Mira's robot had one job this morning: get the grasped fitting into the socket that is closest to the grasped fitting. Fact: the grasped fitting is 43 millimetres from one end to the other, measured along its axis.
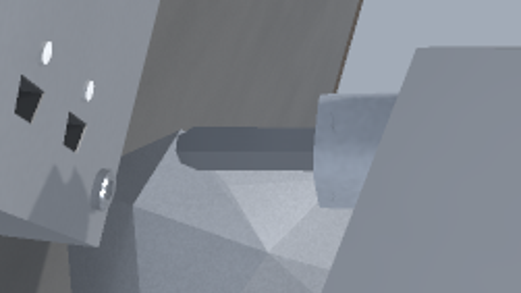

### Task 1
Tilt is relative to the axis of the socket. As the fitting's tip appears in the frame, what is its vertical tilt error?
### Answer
Tip tilted down
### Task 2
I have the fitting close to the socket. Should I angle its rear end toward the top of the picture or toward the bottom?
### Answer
Bottom
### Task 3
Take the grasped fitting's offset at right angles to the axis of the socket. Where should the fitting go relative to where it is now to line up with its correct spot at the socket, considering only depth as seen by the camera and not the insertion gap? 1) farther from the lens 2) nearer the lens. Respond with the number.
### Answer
2
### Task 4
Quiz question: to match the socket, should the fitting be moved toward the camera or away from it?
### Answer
Toward it
